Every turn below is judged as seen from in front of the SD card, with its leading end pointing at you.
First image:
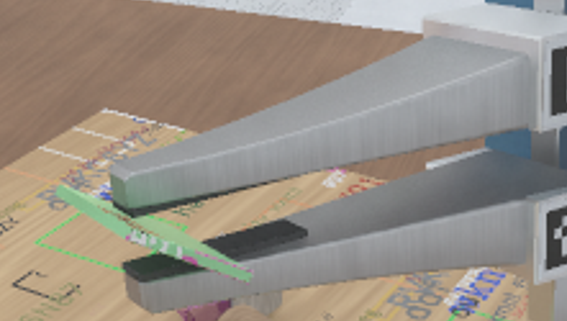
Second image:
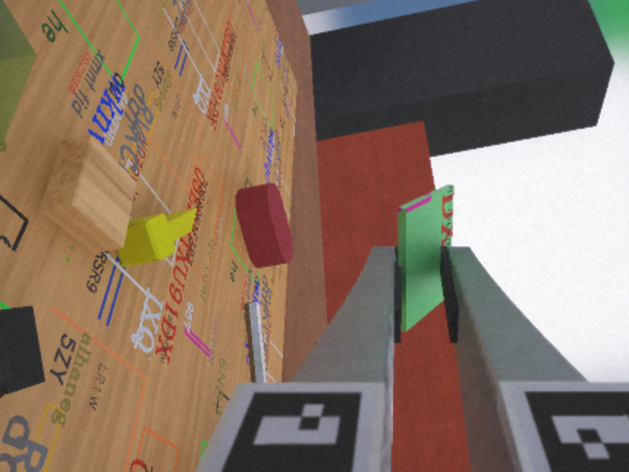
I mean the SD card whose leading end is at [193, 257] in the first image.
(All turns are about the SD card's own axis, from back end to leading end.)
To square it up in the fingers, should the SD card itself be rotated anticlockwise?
Yes
